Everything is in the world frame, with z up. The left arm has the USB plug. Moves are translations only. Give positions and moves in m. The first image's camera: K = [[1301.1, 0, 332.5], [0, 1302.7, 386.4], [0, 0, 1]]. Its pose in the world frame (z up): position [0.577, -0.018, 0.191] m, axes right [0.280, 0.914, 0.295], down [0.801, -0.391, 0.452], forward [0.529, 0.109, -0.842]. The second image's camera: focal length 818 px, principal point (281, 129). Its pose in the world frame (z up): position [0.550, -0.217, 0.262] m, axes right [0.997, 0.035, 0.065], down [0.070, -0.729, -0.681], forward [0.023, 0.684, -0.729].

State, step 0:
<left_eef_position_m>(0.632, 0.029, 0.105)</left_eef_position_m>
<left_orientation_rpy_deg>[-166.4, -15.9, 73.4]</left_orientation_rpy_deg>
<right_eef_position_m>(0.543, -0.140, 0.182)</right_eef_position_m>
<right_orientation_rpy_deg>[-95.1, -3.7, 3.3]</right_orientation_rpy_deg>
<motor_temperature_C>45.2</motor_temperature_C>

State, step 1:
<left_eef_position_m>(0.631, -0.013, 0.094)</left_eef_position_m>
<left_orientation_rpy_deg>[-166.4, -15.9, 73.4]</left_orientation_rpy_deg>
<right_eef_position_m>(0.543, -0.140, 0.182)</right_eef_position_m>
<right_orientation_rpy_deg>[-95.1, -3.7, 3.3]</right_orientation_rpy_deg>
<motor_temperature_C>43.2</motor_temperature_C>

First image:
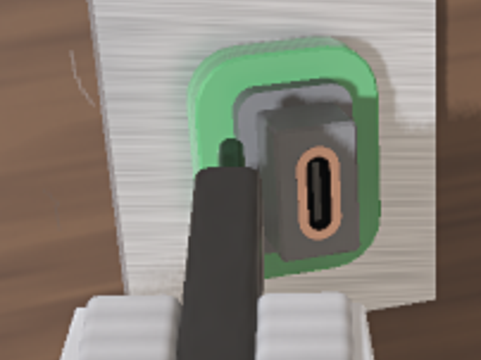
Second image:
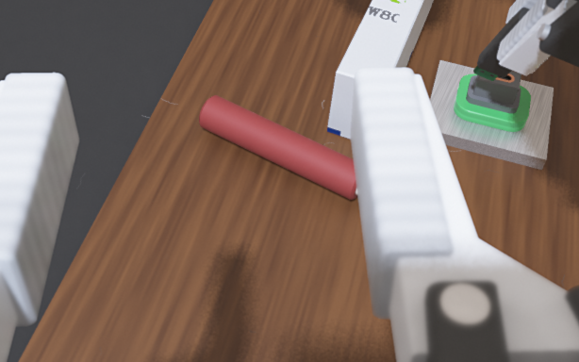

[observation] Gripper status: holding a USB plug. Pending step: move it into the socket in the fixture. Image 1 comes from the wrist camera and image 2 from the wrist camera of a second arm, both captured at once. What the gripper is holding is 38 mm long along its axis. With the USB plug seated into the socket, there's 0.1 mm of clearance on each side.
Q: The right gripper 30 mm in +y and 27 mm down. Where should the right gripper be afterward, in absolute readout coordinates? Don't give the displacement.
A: (0.543, -0.110, 0.155)
